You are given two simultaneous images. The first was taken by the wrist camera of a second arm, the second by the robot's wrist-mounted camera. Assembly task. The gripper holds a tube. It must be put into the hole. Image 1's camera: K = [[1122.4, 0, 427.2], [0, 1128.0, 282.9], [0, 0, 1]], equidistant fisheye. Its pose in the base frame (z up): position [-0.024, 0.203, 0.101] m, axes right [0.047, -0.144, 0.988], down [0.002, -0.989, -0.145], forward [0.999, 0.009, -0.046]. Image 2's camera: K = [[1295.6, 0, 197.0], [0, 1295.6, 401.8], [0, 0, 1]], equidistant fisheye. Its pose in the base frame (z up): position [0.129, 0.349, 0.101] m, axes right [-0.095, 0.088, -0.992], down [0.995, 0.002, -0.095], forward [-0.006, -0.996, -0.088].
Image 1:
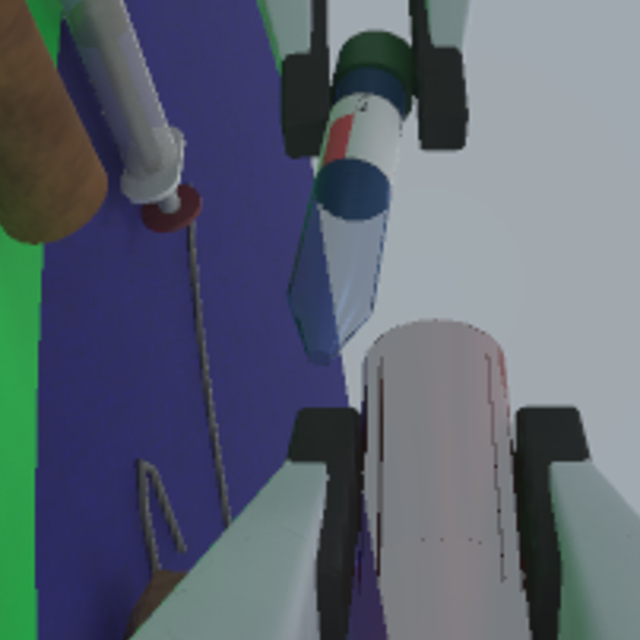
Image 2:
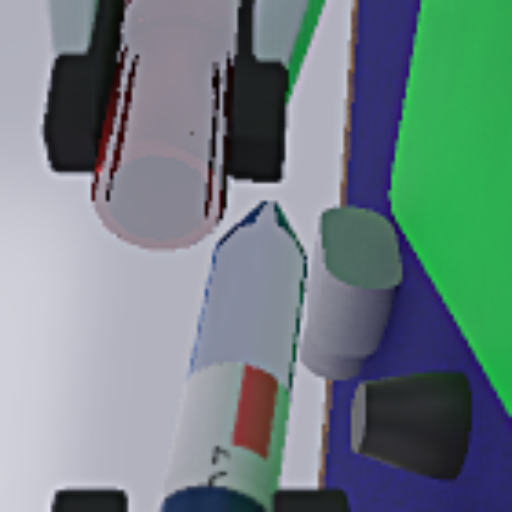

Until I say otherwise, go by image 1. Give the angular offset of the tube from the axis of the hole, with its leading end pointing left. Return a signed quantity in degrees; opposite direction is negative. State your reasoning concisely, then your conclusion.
Leading end at (319, 358)
50 mm back along its center line: (367, 114)
If it were straight, that would be at (336, 103)
The difference has a component of 31.2 px right
At about 6.72 px/mm, that's 31.2 / 6.72 = 4.6 mm
Its back end leans asin(4.6 / 50) = 5° that way, so its leading end points left
Final answer: 5
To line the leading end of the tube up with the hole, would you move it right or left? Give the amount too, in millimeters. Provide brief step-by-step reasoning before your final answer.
Leading end at (319, 358), hole at (434, 366)
Gap along the axis ≈ 1.4 mm
Pushed straight in, it lands at (318, 367)
Its miss has a component of 115.6 px left
Scale that way ≈ 8.73 px/mm
Offset = 115.6 / 8.73 = 13.2 mm
Final answer: Right, 13.2 mm
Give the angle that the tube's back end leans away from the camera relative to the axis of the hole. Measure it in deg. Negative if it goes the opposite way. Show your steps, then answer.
Leading end at (319, 358)
50 mm back along its center line: (367, 114)
If it were straight, that would be at (336, 103)
The difference has a component of 8.8 px away from the camera
At about 5.46 px/mm, that's 8.8 / 5.46 = 1.6 mm
Its back end leans asin(1.6 / 50) = 2° that way, so its leading end points toward the camera
Final answer: 2
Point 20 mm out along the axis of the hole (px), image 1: (430, 246)
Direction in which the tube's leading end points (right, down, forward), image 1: [-0.07, 0.67, -0.74]
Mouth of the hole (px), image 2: (158, 199)
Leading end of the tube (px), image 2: (269, 209)
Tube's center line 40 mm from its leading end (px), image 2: (225, 463)
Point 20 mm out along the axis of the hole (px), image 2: (144, 307)
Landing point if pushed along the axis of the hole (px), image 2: (269, 202)
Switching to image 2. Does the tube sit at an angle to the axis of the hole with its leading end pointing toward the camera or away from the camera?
Toward
